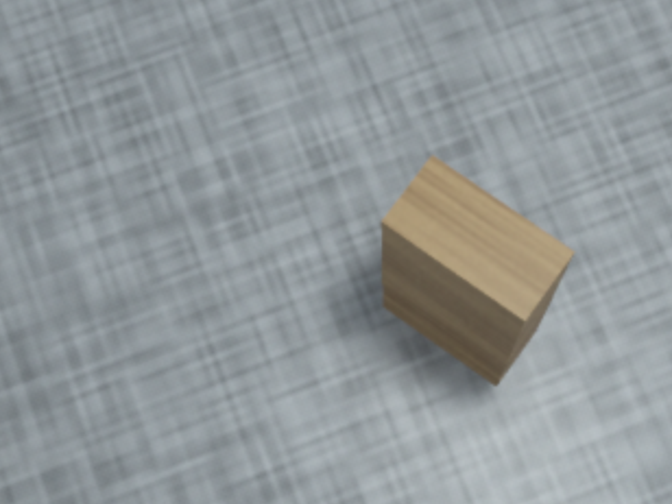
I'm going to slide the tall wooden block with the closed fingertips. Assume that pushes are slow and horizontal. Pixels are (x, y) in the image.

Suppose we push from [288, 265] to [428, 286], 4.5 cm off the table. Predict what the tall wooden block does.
It slides along with almost no turn.
